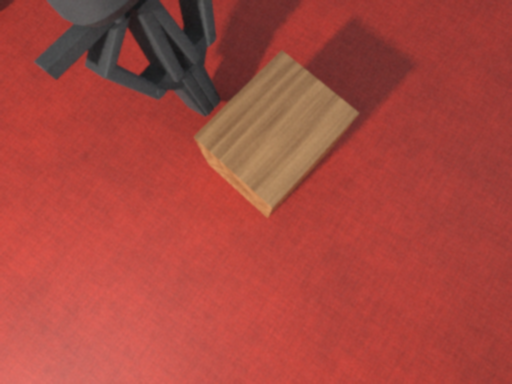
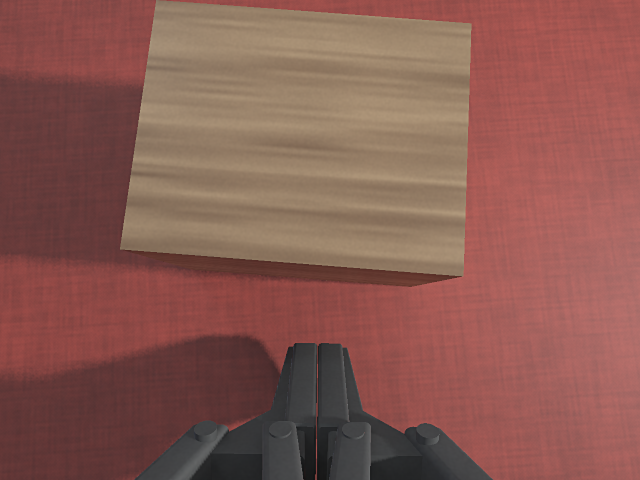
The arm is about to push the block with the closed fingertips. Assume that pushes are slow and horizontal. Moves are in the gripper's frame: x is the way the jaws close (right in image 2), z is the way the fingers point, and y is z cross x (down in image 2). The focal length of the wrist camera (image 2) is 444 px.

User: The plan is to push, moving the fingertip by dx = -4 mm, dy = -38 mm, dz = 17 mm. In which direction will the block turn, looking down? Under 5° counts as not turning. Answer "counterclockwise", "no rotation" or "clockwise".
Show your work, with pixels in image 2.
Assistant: The push goes from [317, 378] to [307, 237].
In image 2, it goes mostly up.
The center of mass is at [306, 168]. Projected to the push's height, it's at [307, 182].
The push's line passes through the center of mass.
Pushing up, through the center of mass, slides it with almost no turn.
Answer: no rotation
